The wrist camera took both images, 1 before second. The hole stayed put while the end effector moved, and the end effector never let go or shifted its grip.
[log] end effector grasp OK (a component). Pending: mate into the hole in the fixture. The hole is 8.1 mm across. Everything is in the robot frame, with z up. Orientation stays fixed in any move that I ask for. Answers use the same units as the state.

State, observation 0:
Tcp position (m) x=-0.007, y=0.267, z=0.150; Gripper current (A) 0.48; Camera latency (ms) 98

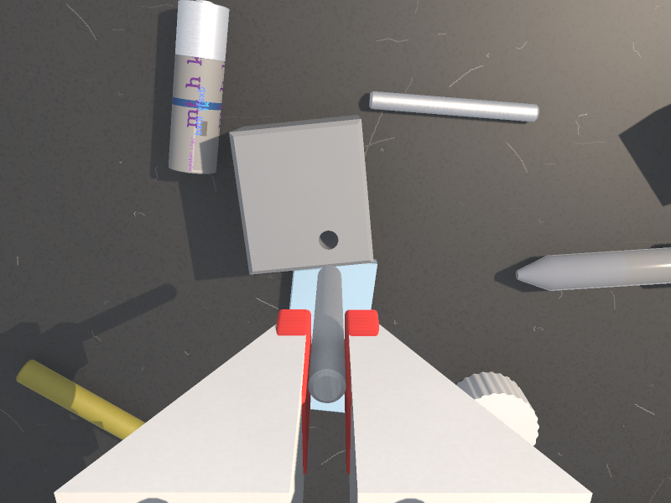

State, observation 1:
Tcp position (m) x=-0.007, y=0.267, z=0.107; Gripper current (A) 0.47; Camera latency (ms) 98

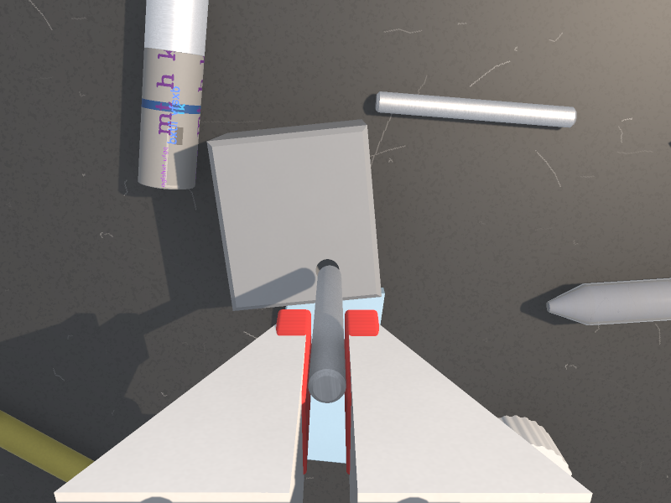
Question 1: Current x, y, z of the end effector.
x=-0.007, y=0.267, z=0.107
